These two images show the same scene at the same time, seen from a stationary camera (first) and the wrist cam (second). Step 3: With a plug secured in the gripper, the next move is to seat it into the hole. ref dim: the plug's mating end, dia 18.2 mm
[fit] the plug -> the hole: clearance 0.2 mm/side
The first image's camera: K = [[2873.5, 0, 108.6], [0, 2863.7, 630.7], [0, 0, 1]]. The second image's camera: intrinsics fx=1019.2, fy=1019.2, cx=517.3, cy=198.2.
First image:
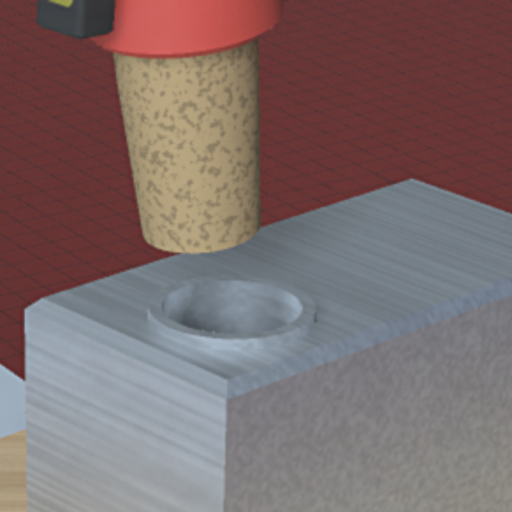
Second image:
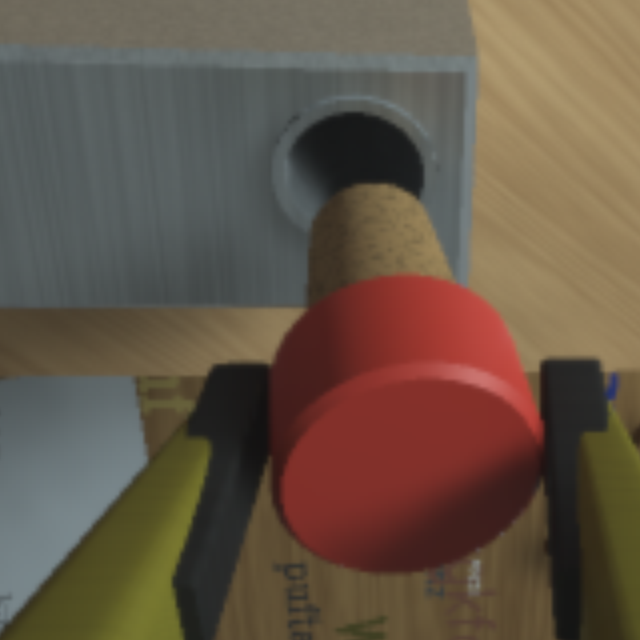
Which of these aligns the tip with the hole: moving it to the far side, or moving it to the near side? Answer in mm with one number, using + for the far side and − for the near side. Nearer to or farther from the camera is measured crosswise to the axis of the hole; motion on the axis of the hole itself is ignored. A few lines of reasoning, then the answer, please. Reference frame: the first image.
The first image: tip at (201, 227), hole at (231, 306)
The second image: tip at (371, 237), hole at (355, 176)
Let g be the gap along the axis, d the offset away from the first image's camera, and s the offset to the right in the first image
s ≈ -4.2 mm
In the first image it looks 10.2 mm out along the axis: 0.93 g + 0.38 d = 10.2
In the second image it looks 2.8 mm across the axis (right is positive): -0.62 d - 0.79 s = 2.8
Solving: g = 10.6 mm, d = 0.8 mm
Answer: -0.8
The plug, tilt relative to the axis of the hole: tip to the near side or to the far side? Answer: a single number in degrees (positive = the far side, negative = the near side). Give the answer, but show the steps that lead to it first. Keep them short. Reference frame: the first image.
If it were straight, the plug would be seen about 69° from end-on
It's seen about 66° from end-on
Its back end leans 69 - 66 = 3° to the near side, so its tip points to the far side
Answer: +3
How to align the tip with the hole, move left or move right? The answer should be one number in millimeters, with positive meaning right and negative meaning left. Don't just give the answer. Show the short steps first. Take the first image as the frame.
Tip at (201, 227), hole at (231, 306)
Gap along the axis ≈ 10.7 mm
Pushed straight in, it lands at (200, 303)
Its miss has a component of 31.6 px left
Scale that way ≈ 7.55 px/mm
Offset = 31.6 / 7.55 = 4.2 mm
Answer: +4.2
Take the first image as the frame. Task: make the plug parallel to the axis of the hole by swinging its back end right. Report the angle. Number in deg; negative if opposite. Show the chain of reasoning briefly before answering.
Tip at (201, 227)
20 mm back along its center line: (189, 84)
If it were straight, that would be at (204, 80)
The difference has a component of 15.6 px left
At about 7.85 px/mm, that's 15.6 / 7.85 = 2.0 mm
Its back end leans asin(2.0 / 20) = 6° that way, so its tip points right
Answer: +6
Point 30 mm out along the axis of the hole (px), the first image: (237, 88)
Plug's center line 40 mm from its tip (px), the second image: (408, 450)
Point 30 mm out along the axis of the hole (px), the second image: (343, 294)
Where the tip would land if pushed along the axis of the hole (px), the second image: (373, 199)
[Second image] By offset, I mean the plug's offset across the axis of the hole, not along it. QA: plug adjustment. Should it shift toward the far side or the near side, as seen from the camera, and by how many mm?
Near side, 3.3 mm
